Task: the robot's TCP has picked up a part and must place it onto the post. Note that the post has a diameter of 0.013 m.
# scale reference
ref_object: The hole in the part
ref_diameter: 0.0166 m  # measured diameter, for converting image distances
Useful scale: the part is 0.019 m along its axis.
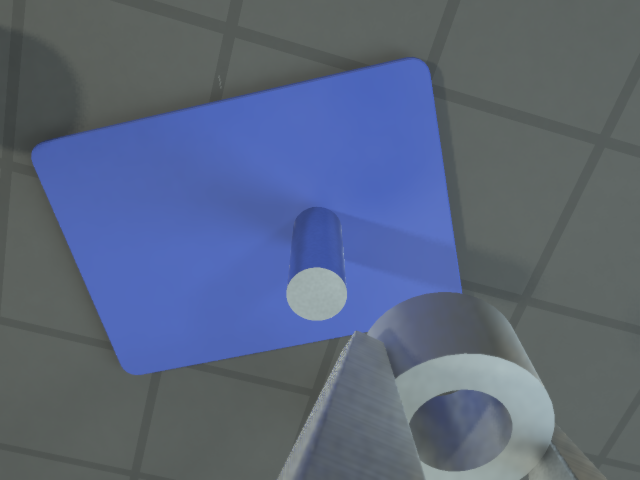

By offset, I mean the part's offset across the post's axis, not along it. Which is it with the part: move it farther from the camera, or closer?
Move it closer to the camera, 6.9 mm.
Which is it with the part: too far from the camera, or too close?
Too far from the camera, 6.9 mm.
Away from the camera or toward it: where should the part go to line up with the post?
Toward it
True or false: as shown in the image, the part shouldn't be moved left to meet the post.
False
